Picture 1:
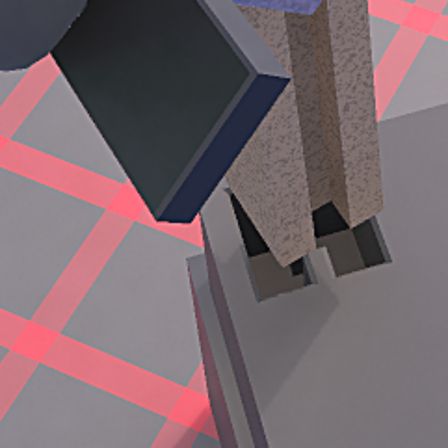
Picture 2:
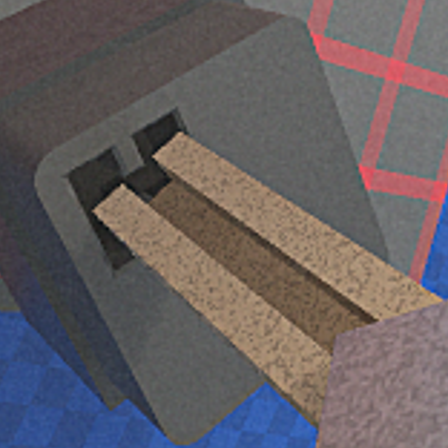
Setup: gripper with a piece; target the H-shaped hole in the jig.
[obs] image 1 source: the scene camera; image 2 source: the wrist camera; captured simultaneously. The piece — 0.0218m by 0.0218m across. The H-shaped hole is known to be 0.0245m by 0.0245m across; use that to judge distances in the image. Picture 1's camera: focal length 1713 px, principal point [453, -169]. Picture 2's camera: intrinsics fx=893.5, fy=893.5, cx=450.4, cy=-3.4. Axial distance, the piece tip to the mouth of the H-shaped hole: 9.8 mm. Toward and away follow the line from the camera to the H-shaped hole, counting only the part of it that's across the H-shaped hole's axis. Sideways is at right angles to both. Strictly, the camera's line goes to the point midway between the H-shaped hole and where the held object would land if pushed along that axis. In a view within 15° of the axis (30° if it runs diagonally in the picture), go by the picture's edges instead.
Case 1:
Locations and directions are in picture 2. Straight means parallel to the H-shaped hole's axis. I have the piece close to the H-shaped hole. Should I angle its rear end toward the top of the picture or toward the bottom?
Top
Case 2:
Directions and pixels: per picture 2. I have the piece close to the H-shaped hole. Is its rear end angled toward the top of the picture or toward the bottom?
Bottom
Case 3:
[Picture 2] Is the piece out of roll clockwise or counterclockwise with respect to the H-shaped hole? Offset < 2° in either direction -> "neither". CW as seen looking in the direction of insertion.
Counterclockwise
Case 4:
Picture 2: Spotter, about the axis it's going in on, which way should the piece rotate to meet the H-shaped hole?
Clockwise
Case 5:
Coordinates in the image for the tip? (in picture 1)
[304, 195]
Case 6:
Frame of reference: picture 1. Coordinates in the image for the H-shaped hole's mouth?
[306, 225]
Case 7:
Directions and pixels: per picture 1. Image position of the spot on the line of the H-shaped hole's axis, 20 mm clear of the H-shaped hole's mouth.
[301, 163]
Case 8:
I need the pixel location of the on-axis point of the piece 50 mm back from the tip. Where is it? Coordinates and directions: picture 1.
[282, 37]
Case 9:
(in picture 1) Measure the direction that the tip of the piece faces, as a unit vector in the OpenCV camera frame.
[0.01, 0.68, 0.73]
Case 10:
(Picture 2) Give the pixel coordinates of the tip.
[168, 205]
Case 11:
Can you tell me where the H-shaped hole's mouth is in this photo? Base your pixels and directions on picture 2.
[146, 192]
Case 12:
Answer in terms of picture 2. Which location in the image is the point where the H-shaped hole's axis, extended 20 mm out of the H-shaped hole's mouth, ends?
[191, 219]
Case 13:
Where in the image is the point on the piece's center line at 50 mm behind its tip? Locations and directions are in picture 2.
[302, 311]
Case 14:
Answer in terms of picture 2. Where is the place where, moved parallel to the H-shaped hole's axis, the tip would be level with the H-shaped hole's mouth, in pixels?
[146, 192]
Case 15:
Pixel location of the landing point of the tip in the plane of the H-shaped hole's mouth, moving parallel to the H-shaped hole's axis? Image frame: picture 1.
[306, 225]
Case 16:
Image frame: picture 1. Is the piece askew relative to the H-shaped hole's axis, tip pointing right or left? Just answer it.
Right
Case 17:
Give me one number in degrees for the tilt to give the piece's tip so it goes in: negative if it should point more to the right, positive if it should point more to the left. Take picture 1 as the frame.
+2°
